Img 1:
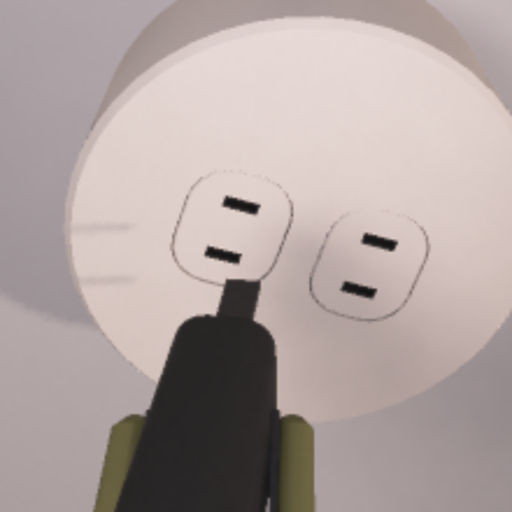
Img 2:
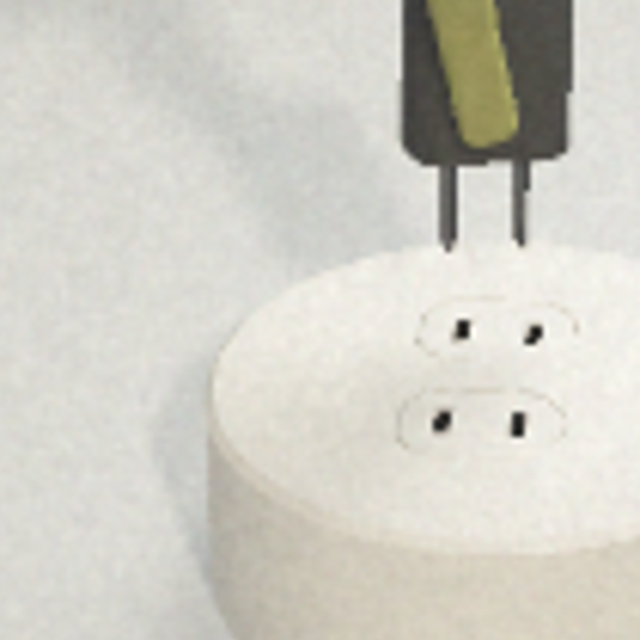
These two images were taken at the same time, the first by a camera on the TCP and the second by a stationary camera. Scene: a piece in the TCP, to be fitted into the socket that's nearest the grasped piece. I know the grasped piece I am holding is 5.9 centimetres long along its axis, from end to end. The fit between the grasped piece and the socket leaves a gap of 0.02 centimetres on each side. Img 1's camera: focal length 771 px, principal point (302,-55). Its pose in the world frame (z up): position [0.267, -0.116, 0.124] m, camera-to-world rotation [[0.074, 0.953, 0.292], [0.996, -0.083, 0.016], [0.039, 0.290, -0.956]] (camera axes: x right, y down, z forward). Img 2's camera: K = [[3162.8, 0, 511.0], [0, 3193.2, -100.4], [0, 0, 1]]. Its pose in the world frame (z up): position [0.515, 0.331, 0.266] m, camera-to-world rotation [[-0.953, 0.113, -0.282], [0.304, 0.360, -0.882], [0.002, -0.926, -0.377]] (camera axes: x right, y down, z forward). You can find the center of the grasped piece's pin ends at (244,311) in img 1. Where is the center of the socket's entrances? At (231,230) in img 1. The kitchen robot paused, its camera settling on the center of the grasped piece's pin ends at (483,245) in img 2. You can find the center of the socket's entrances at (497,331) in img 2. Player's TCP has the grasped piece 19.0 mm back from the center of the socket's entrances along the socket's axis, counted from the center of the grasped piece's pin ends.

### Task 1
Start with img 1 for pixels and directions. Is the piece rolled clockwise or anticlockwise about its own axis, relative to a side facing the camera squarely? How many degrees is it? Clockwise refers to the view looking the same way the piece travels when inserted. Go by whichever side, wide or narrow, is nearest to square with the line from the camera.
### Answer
anticlockwise, 12.2°

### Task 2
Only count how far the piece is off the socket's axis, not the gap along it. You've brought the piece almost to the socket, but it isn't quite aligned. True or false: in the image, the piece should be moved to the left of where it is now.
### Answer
True

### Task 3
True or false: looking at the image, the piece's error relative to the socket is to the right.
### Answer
True

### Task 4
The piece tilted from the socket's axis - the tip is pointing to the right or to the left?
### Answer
right

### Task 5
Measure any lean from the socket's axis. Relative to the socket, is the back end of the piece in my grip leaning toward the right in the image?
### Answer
No

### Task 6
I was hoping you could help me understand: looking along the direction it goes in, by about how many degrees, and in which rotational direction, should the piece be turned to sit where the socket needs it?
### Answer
18.8° clockwise

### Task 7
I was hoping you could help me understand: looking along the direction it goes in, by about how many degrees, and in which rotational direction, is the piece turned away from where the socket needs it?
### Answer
18.8° counterclockwise

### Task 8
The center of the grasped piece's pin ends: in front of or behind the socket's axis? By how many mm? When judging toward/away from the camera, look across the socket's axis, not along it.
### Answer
behind, 3 mm

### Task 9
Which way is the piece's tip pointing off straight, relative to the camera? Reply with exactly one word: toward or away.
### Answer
away

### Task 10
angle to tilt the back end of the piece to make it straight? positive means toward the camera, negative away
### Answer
-2.2°
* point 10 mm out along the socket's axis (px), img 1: (229,263)
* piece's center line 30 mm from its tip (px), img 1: (211,453)
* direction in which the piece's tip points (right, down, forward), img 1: [0.09, -0.24, 0.97]
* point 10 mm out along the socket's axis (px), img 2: (497,281)
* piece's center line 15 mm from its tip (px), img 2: (484,162)
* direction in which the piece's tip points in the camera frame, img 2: [-0.02, 0.97, 0.24]
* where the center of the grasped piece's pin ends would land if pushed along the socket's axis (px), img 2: (483,342)
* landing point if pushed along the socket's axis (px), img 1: (247,243)

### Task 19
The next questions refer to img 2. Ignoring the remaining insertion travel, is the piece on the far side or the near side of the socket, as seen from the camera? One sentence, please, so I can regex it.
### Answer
It is on the near side.

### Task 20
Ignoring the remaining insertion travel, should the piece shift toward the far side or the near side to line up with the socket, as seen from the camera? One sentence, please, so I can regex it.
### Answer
It should shift toward the far side.
